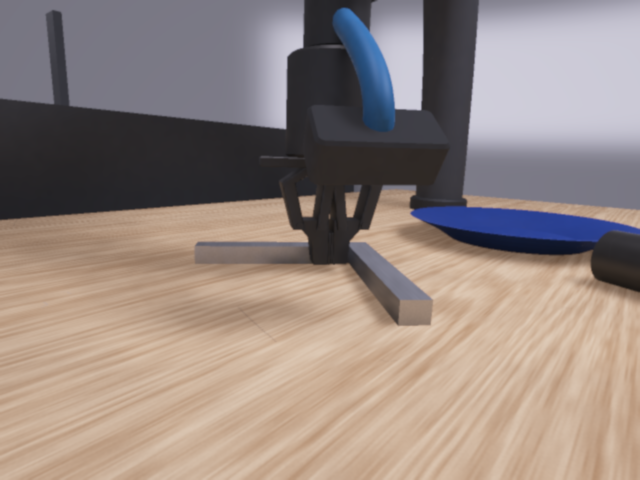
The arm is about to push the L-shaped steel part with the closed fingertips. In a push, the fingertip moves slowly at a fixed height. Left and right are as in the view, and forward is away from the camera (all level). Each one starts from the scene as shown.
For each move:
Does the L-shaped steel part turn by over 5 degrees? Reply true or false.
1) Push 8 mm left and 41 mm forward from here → false
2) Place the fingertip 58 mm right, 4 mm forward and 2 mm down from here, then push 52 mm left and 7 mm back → false
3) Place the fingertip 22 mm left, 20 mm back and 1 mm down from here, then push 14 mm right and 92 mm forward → true
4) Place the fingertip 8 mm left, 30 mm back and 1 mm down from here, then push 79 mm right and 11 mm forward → true
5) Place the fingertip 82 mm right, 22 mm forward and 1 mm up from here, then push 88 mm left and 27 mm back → false
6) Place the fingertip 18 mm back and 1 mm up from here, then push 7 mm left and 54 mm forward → false
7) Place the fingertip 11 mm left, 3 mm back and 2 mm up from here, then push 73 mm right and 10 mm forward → false
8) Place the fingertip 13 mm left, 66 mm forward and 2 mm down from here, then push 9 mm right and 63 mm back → false
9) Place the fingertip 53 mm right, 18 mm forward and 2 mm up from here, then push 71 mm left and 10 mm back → true
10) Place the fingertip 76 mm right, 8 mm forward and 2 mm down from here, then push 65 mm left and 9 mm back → false
